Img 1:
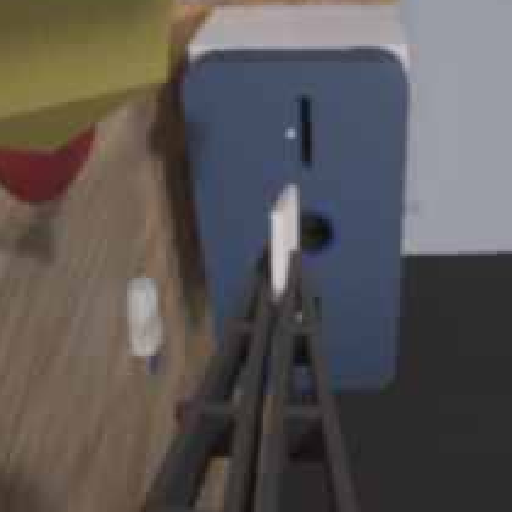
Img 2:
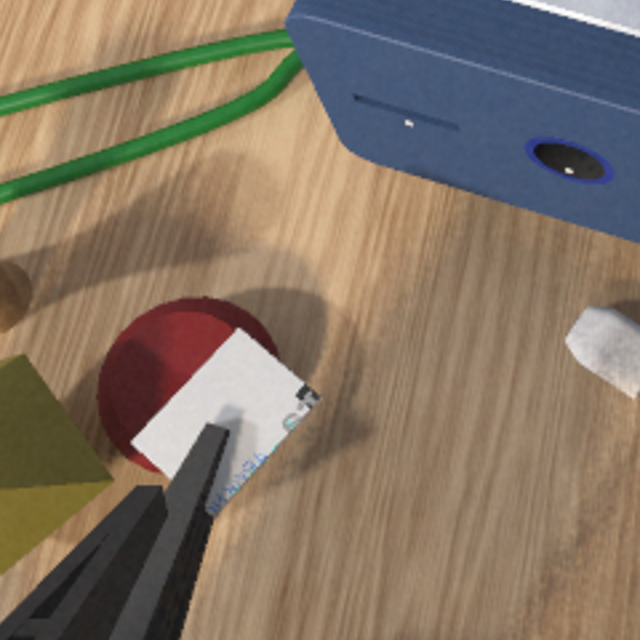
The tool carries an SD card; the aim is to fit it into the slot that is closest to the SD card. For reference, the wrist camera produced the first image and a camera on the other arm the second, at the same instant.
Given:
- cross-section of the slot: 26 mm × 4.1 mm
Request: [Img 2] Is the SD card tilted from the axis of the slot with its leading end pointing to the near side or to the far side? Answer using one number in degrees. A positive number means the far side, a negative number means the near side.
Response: -8
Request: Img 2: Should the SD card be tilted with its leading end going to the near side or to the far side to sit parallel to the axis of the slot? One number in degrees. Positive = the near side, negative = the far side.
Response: -8
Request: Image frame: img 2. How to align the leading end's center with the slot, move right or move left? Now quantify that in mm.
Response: Right, 4.3 mm
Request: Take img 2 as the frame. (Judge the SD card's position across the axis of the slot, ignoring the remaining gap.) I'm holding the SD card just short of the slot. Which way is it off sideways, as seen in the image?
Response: Left.
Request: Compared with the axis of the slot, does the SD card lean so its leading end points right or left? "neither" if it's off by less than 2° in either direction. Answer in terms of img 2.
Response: Right
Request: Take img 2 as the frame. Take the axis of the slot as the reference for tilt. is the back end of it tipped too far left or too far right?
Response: left
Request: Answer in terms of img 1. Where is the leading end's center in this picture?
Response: (292, 235)
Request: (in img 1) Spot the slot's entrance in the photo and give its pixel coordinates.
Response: (305, 133)
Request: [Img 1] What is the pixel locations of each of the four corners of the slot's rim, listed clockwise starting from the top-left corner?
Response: (297, 96), (310, 96), (312, 167), (300, 167)
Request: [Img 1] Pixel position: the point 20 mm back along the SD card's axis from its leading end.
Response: (284, 258)
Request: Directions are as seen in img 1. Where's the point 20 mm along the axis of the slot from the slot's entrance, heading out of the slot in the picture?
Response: (302, 162)
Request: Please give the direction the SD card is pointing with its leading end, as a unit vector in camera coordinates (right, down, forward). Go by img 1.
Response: [0.01, -0.07, 1.00]
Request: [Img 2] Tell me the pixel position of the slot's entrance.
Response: (406, 113)
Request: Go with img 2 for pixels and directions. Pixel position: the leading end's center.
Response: (281, 362)
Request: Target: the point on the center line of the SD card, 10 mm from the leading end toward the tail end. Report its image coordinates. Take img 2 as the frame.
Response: (248, 398)
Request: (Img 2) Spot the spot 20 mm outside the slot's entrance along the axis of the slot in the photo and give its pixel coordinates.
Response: (375, 189)
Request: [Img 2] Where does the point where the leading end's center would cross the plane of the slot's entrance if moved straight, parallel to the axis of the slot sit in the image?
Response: (388, 107)
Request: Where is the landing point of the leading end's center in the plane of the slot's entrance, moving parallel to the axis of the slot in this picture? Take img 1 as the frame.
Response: (305, 120)
